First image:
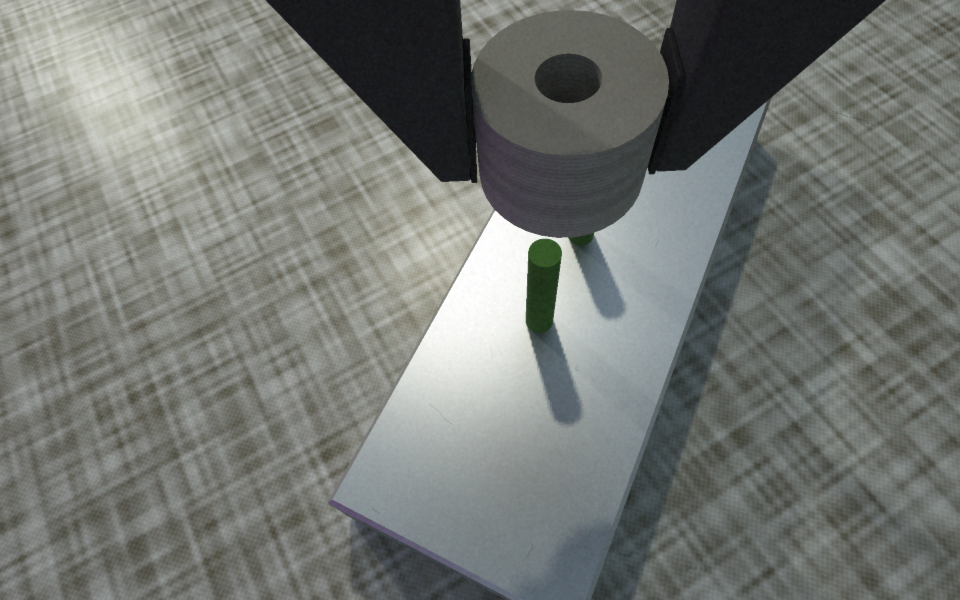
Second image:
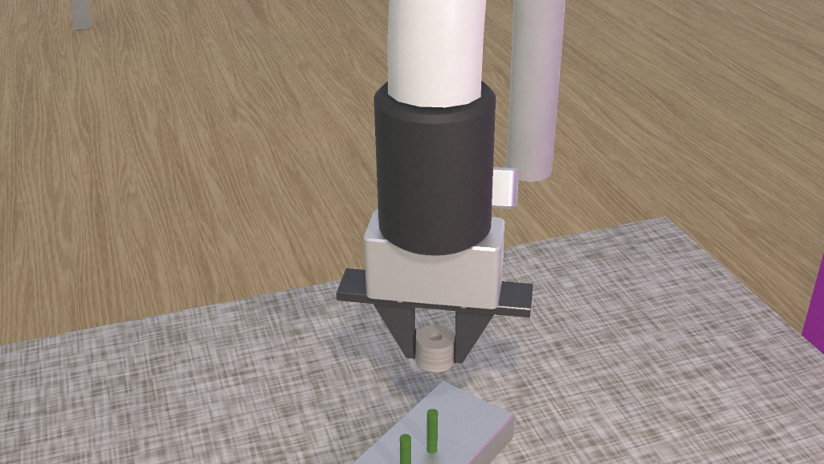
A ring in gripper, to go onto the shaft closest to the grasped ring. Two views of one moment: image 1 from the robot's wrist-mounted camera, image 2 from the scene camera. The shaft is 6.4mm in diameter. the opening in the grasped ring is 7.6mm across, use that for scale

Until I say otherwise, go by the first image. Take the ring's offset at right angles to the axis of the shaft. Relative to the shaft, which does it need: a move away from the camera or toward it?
away
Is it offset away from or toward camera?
Toward
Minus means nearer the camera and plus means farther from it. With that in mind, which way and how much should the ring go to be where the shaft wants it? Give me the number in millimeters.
+7.2 mm
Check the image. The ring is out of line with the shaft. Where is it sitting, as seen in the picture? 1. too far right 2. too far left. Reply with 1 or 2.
1
